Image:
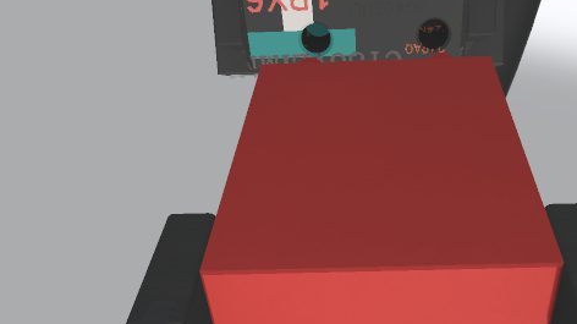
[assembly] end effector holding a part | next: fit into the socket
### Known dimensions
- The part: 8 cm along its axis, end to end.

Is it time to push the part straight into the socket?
Yes. It's lined up and straight, so guide it straight in.
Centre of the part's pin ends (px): [375, 69]
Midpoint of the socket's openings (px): [374, 37]
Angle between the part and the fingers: 0°
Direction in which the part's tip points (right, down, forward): [0.01, -0.67, 0.75]
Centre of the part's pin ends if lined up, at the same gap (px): [375, 69]
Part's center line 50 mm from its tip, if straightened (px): [377, 188]
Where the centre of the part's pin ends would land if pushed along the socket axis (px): [374, 37]
